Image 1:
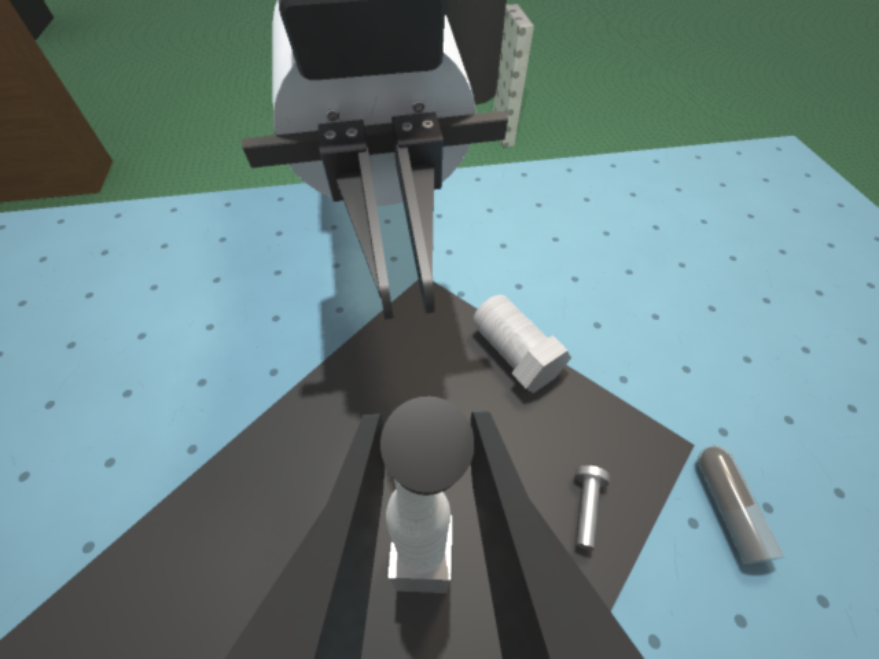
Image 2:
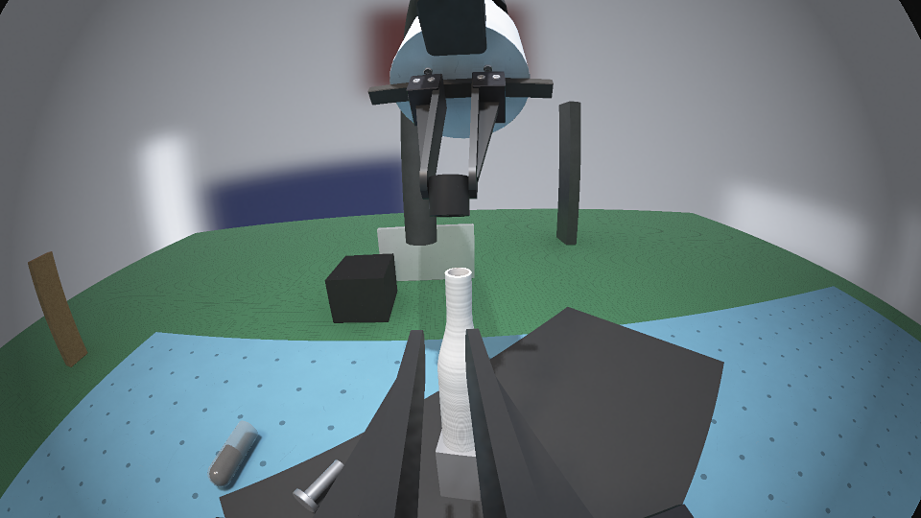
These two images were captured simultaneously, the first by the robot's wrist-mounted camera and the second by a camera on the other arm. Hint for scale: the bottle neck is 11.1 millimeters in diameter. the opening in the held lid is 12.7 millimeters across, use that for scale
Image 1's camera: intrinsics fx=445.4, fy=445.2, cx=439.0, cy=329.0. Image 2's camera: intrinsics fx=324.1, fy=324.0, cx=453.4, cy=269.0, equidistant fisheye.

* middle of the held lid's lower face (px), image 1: (426, 453)
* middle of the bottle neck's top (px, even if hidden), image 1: (413, 467)
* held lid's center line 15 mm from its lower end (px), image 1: (427, 443)
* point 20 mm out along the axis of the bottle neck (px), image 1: (411, 436)
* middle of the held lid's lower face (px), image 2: (449, 216)
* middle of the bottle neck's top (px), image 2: (458, 272)
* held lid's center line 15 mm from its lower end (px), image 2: (449, 179)
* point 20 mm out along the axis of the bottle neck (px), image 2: (456, 224)
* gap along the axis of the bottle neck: 22.4 mm
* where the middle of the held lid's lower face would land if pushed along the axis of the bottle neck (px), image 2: (451, 267)
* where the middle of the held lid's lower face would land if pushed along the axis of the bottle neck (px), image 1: (427, 485)
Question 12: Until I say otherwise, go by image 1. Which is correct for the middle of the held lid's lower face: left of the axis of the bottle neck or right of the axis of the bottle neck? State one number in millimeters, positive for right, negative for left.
3.2
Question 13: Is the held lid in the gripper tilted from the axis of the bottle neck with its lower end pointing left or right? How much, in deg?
0°
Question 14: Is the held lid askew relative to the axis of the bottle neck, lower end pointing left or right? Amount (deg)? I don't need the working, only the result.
0°
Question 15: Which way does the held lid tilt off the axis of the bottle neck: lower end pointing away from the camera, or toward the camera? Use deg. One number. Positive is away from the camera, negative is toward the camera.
14
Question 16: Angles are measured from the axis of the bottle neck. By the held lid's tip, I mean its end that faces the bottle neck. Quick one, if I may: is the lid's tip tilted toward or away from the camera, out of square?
Away
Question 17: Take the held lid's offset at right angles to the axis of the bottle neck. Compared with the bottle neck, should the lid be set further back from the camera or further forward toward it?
Further back
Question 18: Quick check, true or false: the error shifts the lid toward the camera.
True
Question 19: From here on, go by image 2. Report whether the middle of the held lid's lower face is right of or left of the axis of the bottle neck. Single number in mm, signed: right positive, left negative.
-2.9
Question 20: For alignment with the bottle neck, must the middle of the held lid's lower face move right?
yes
